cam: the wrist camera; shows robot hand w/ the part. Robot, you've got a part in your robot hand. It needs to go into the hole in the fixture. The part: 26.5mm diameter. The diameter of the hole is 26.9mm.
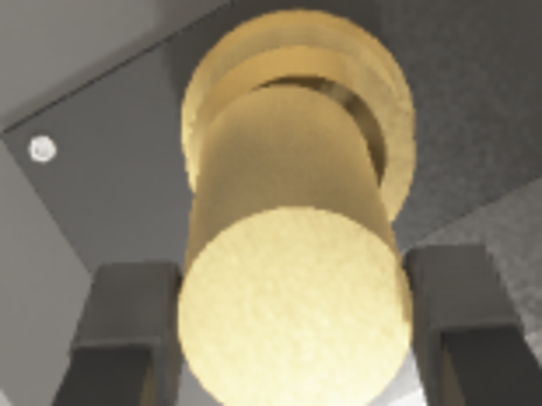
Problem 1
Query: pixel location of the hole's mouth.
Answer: (300, 159)

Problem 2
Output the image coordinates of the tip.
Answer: (283, 169)

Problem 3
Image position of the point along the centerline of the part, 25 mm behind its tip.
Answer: (287, 220)

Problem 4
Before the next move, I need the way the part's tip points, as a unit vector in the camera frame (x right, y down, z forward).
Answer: [-0.02, -0.34, 0.94]

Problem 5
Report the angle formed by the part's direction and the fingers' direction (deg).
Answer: 1

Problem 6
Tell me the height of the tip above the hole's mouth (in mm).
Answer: 3

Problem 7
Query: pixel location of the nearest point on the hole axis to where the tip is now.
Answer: (301, 163)

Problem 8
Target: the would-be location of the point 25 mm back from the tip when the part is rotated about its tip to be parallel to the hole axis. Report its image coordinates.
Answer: (286, 220)

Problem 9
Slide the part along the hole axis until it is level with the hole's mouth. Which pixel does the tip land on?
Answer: (283, 164)

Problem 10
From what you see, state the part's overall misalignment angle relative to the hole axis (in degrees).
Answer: 1
